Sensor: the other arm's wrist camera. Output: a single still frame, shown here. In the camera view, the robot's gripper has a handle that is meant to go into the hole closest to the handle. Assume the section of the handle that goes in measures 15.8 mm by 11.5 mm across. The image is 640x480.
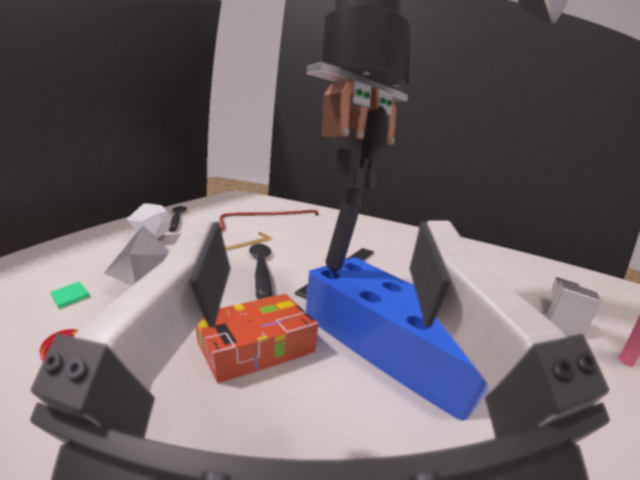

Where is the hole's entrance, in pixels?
(330, 274)
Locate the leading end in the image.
(332, 269)
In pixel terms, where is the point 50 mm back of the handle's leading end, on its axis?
(350, 209)
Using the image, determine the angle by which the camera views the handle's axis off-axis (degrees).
69.1°
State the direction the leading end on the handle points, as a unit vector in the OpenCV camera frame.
[-0.26, 0.93, 0.28]
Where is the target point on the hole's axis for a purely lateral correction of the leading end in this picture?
(331, 270)
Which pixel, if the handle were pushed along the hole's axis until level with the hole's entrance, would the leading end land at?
(331, 273)
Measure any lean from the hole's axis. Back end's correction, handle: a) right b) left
b
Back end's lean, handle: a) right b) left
a
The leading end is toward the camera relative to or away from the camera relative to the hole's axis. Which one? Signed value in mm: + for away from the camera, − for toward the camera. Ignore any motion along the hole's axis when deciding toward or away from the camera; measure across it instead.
3.3
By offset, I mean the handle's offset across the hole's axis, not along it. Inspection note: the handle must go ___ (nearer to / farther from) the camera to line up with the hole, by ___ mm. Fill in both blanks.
Nearer to, 3.3 mm
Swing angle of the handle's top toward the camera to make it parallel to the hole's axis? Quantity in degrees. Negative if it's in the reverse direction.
3.6
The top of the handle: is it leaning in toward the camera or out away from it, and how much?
Out away from the camera, 3.6 degrees
